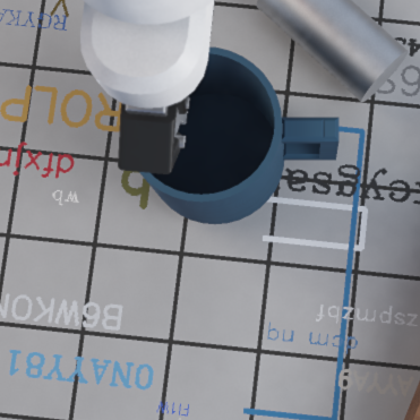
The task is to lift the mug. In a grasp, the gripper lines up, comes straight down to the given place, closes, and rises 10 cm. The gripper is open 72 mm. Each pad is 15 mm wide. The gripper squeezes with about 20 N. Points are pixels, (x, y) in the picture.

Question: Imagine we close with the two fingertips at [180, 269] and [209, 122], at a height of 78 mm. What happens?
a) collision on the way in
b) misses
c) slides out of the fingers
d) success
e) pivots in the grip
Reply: d
